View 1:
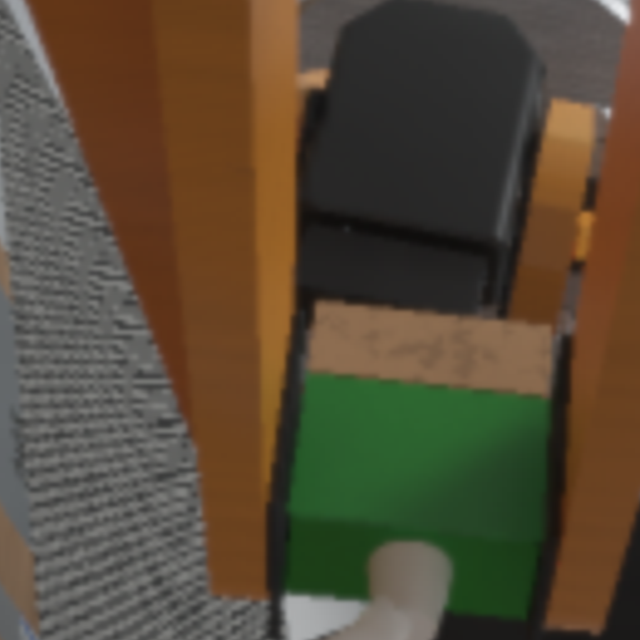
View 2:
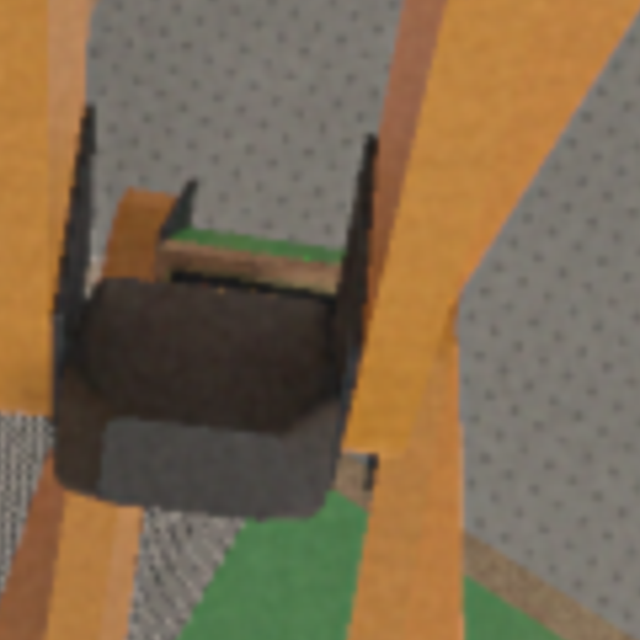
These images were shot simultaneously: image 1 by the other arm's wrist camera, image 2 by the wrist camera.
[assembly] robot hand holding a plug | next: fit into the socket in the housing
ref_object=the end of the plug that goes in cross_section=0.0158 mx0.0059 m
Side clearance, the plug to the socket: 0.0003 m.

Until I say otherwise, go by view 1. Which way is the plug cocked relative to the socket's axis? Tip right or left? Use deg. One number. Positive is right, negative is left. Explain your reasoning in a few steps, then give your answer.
Tip at (380, 324)
30 mm back along its center line: (440, 71)
If it were straight, that would be at (404, 106)
The difference has a component of 32.5 px right
At about 10.79 px/mm, that's 32.5 / 10.79 = 3.0 mm
Its rear end leans asin(3.0 / 30) = 6° that way, so its tip points left
=> -6
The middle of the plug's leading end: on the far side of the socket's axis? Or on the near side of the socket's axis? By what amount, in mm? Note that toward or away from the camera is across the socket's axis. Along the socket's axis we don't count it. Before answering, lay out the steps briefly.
Tip at (380, 324), socket at (429, 355)
Gap along the axis ≈ 3.0 mm
Pushed straight in, it lands at (377, 348)
Its miss has a component of 1.8 px to the near side
Scale that way ≈ 8.65 px/mm
Offset = 1.8 / 8.65 = 0.2 mm
=> 0.2 mm to the near side
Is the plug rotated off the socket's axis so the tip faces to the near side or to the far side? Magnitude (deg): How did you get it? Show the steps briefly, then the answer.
Tip at (380, 324)
30 mm back along its center line: (440, 71)
If it were straight, that would be at (404, 106)
The difference has a component of 42.5 px to the near side
At about 8.76 px/mm, that's 42.5 / 8.76 = 4.9 mm
Its rear end leans asin(4.9 / 30) = 9° that way, so its tip points to the far side
=> 9° to the far side
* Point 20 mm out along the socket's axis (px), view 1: (442, 202)
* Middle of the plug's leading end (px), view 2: (208, 320)
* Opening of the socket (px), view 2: (265, 323)
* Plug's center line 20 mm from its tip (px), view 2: (199, 398)
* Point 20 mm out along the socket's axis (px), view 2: (242, 352)
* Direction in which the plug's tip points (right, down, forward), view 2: [0.04, -0.28, 0.96]
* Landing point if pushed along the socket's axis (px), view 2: (212, 317)
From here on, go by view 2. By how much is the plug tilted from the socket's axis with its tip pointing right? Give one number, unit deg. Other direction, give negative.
-4
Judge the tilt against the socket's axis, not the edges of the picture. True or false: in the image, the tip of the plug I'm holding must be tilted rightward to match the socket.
True
